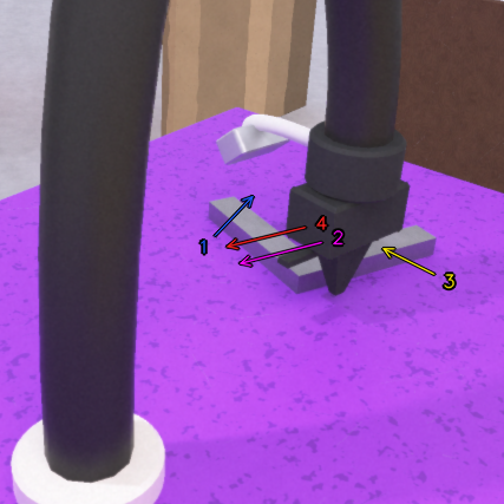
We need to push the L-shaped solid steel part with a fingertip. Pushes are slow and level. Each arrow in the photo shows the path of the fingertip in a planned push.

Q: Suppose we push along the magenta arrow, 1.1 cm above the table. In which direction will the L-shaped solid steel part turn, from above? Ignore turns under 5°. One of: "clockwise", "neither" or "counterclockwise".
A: neither
